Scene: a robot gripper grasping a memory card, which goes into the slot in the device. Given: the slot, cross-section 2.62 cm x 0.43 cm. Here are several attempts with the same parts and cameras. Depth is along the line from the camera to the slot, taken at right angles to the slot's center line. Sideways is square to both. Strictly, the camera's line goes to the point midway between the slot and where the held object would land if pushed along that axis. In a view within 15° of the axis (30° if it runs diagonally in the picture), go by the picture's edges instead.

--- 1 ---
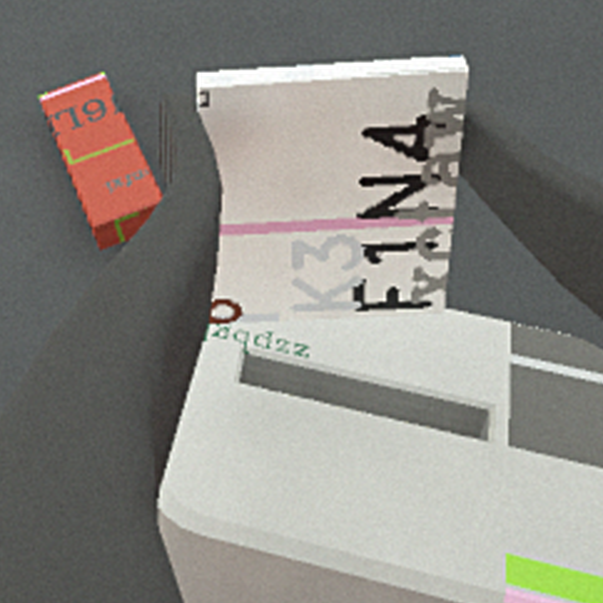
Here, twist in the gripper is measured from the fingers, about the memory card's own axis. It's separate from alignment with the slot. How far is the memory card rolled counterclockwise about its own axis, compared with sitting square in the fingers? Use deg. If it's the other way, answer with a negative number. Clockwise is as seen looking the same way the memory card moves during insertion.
0
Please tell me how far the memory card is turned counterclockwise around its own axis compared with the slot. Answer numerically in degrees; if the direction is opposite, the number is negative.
14

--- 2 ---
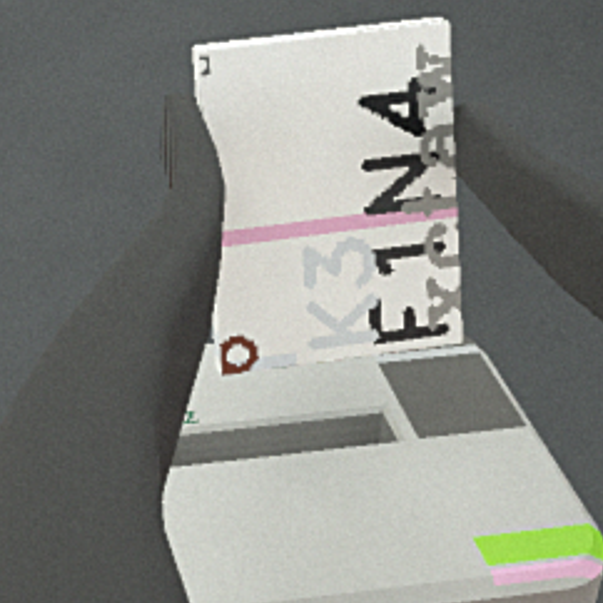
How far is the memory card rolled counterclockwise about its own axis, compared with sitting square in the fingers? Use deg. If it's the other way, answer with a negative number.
9
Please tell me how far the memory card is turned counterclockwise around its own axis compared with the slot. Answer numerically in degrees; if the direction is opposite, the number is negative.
1

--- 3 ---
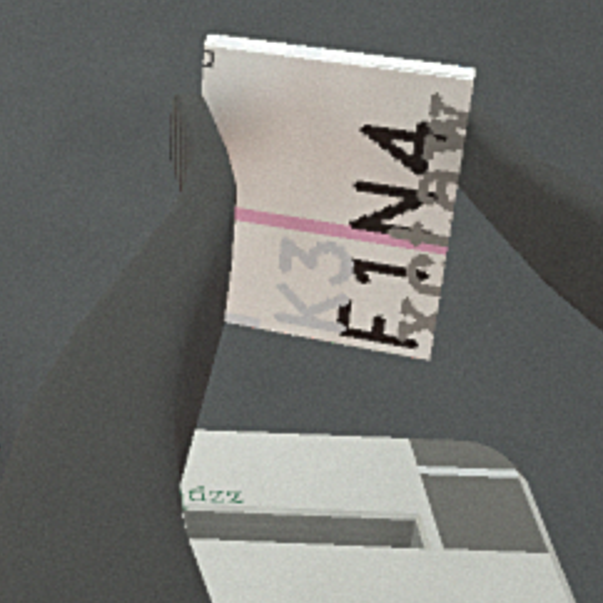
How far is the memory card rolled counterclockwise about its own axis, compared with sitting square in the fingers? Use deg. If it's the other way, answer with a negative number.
-16
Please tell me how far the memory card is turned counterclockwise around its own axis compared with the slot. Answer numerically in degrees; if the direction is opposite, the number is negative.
-16
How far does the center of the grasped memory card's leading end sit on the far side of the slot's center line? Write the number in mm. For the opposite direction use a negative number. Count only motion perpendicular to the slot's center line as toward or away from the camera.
-2.6

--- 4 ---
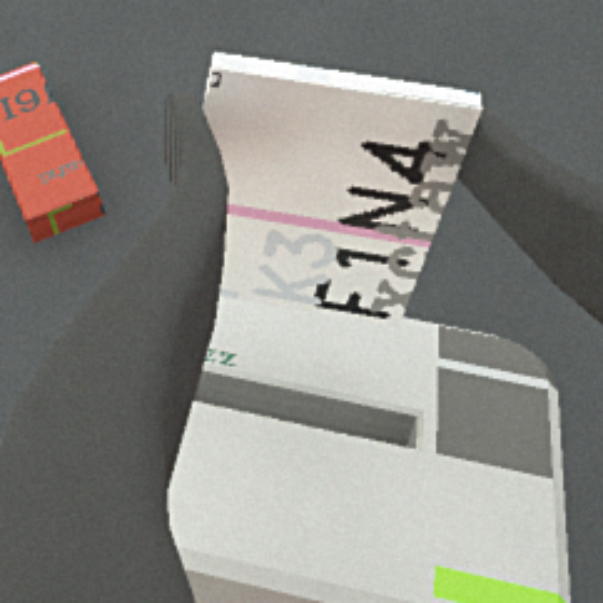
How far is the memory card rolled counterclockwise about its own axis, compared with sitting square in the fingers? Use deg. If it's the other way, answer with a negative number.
-8
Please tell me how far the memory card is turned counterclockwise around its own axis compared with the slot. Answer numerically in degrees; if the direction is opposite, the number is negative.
4
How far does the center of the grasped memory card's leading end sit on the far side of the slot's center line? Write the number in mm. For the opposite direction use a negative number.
5.8

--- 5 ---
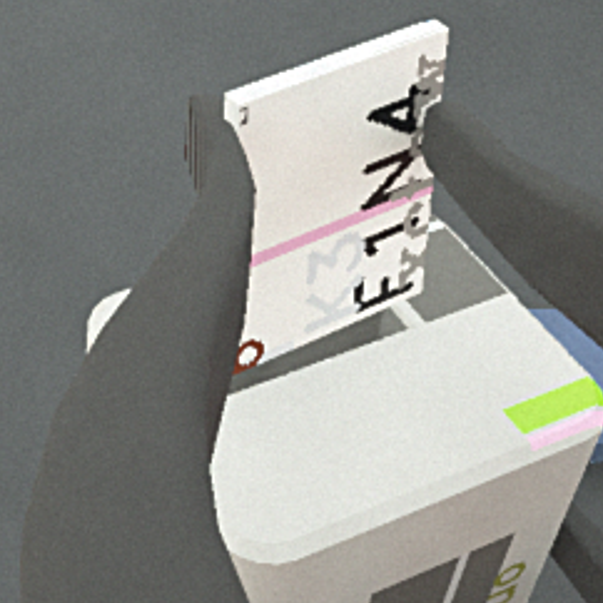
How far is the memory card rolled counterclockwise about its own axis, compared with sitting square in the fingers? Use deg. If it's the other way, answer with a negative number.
30
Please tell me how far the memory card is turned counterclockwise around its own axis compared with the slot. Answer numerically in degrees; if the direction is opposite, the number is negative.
4
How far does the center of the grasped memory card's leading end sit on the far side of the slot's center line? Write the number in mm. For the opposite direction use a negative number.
-6.0

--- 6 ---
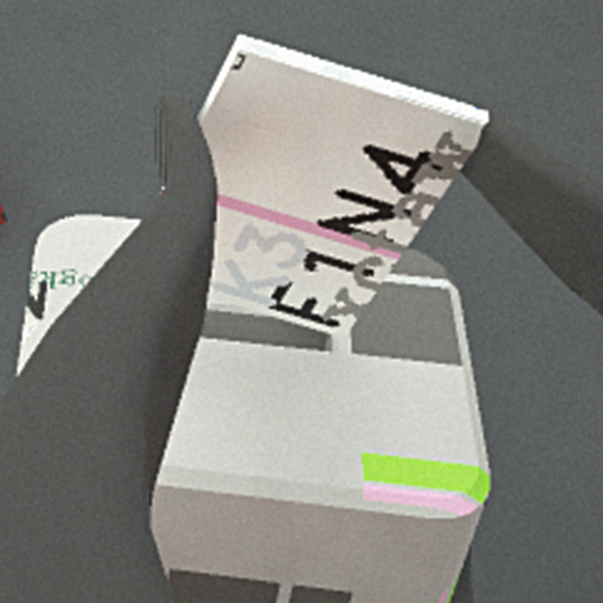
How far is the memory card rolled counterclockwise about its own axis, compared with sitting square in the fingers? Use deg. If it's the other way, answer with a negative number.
-6
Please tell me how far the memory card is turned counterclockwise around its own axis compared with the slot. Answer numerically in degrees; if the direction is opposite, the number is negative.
0
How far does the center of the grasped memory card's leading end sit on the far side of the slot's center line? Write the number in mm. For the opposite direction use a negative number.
-2.8

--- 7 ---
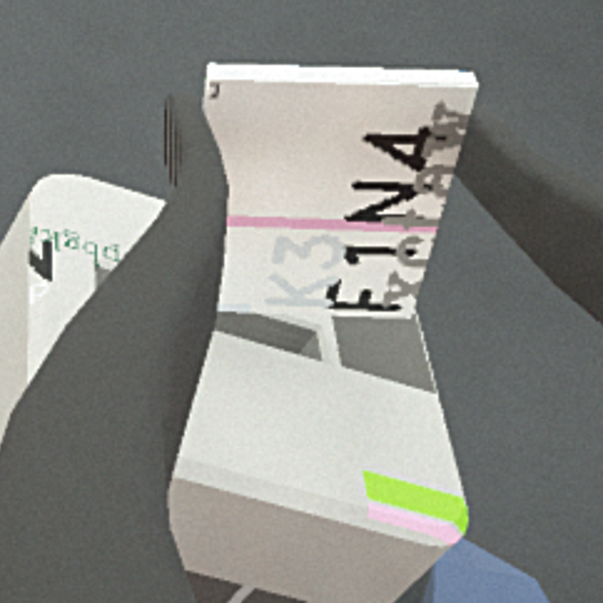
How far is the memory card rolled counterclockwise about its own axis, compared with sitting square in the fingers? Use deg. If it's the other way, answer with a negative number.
0
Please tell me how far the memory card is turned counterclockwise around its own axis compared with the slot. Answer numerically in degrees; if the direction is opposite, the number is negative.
0

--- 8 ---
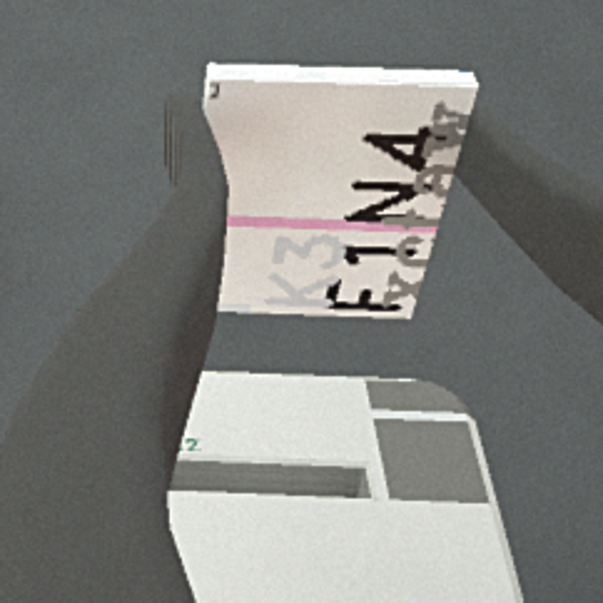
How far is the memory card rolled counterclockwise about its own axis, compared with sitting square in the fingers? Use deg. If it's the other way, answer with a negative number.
0
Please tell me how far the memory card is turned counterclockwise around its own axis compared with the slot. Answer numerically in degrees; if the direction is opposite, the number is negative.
0
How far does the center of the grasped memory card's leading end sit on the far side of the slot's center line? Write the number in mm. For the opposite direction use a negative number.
0.0
